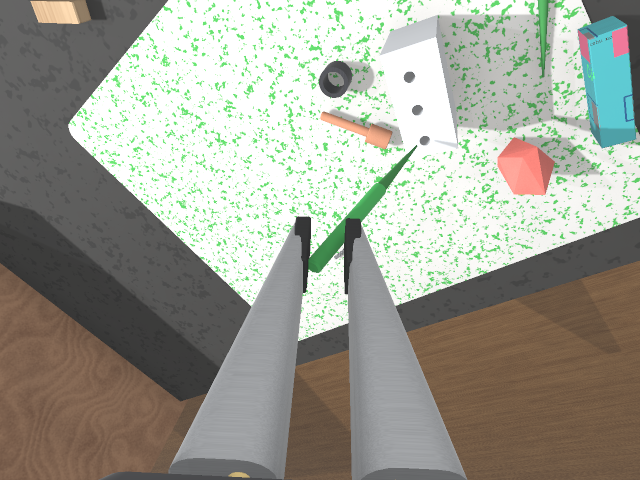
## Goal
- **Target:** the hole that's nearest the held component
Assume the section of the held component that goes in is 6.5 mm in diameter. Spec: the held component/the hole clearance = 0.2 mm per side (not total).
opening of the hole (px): (424, 140)
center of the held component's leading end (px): (416, 145)
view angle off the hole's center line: 24.1°
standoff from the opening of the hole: 10.7 mm
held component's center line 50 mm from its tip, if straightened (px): (411, 185)
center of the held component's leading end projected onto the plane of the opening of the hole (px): (417, 138)
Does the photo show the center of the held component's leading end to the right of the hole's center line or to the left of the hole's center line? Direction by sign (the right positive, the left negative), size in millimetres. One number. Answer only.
-4.9
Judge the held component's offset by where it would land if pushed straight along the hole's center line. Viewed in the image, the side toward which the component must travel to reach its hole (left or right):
Right
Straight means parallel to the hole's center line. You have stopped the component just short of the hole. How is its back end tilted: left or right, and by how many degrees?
Left, 19.4°
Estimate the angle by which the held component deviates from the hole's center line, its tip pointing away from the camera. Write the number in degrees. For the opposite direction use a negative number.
-5.0
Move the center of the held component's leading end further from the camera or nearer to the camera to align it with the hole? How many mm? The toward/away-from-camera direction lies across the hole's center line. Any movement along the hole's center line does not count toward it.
further, 1.0 mm
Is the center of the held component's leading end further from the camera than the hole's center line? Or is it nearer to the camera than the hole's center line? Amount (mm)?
nearer, 1.0 mm
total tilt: 20.0°
